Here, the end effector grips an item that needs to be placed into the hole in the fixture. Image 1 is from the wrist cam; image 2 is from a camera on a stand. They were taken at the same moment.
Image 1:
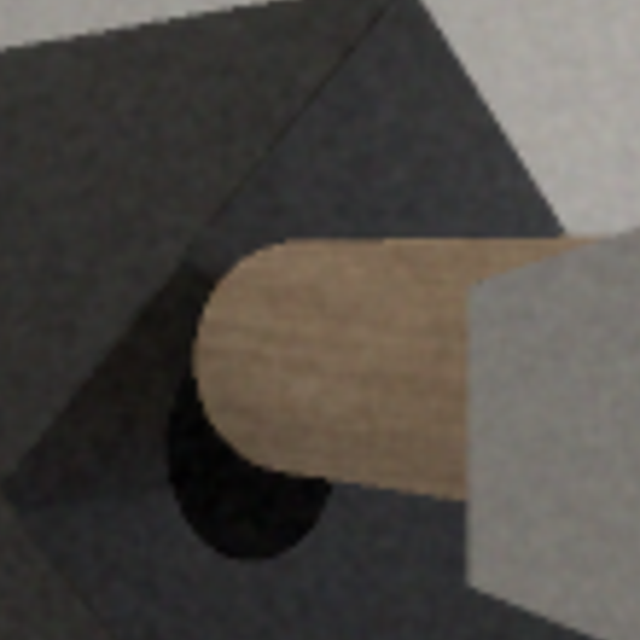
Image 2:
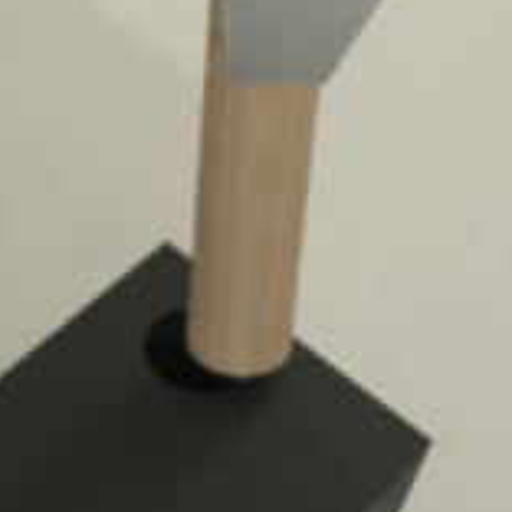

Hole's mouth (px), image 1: [255, 445]
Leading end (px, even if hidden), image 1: [286, 356]
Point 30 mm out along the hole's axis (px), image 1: [588, 449]
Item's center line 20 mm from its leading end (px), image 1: [434, 366]
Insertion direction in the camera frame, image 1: [-0.67, 0.01, 0.74]
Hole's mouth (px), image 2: [195, 350]
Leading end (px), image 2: [237, 351]
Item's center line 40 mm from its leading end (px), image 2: [257, 128]
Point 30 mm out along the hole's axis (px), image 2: [225, 225]
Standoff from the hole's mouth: 1.7 mm
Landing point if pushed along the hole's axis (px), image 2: [235, 358]
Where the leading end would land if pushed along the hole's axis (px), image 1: [269, 356]
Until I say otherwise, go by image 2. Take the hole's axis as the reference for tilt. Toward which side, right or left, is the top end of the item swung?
left
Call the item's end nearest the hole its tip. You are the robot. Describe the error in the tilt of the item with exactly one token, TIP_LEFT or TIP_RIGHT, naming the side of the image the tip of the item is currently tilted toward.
TIP_RIGHT
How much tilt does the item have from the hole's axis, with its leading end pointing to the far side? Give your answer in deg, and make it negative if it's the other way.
-14
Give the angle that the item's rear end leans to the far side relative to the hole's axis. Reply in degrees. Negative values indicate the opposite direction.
14
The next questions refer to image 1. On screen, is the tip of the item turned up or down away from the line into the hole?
up
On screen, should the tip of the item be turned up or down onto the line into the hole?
down
